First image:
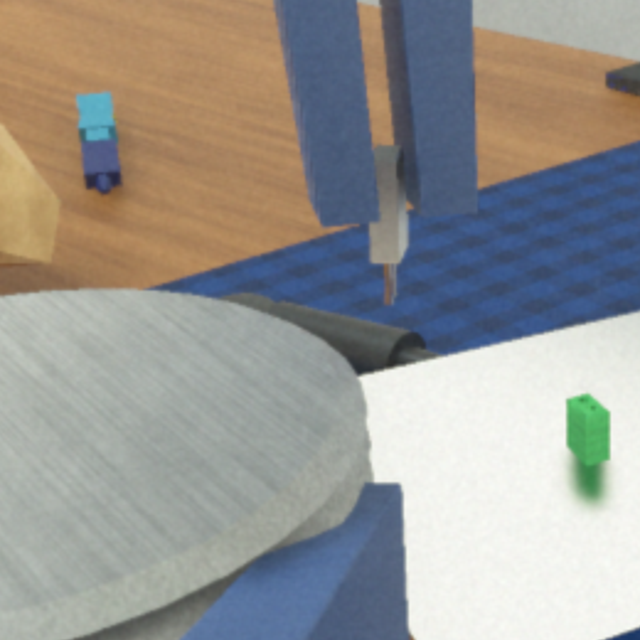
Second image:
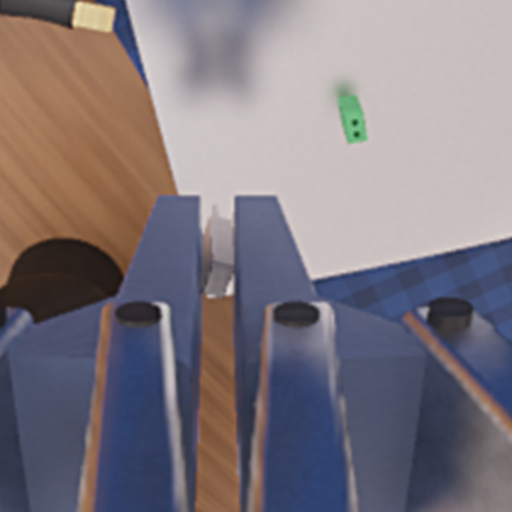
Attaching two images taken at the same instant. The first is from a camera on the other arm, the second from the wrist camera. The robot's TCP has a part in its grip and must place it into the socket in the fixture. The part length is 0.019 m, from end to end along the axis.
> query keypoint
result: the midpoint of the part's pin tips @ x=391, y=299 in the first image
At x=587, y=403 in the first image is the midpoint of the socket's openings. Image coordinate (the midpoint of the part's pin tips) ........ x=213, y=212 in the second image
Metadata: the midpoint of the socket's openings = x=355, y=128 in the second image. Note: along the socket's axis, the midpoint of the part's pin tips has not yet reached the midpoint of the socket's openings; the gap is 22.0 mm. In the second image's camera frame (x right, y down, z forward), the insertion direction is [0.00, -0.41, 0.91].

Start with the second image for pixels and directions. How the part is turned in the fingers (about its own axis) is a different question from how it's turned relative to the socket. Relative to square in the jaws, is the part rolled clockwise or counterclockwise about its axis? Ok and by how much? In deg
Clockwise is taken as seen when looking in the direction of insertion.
Can't tell exactly from this view: probably between 33.0 degrees clockwise and 2.0 degrees counterclockwise. I'd look again from closer, or from another side.
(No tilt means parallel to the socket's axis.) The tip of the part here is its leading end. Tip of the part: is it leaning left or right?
Left.
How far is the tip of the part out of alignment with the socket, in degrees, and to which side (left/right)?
2.4 degrees, left
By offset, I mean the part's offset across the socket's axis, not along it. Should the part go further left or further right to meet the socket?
right
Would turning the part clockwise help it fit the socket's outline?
No.
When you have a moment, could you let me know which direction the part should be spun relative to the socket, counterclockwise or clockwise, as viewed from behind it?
Counterclockwise
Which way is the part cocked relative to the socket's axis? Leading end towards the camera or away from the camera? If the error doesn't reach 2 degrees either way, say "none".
none
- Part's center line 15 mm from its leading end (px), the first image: x=387, y=186
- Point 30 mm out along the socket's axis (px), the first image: x=585, y=206
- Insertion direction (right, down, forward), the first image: [-0.02, 0.89, 0.45]
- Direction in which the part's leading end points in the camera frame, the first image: [-0.05, 0.90, 0.43]
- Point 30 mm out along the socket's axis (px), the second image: x=385, y=210
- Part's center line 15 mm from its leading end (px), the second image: x=217, y=263
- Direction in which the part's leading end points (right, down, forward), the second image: [-0.04, -0.40, 0.91]
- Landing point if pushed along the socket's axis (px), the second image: x=213, y=152
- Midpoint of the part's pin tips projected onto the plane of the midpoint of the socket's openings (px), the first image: x=403, y=448
